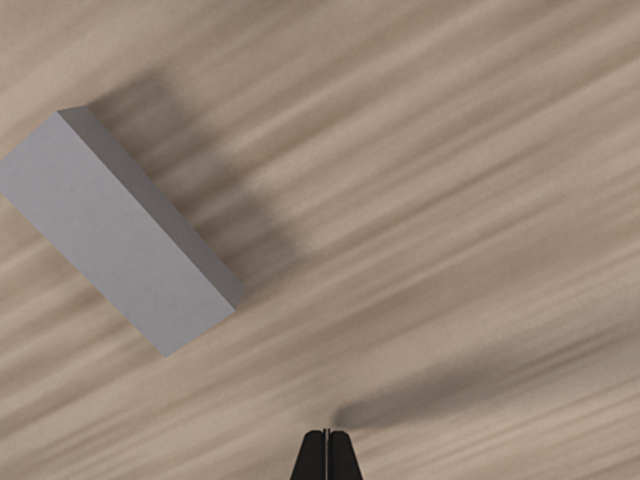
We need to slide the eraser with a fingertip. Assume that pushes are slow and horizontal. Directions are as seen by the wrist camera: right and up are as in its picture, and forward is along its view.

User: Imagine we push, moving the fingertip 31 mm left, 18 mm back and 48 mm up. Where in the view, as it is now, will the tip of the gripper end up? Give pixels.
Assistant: (197, 265)

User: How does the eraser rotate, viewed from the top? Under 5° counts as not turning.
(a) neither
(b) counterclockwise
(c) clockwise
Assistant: b
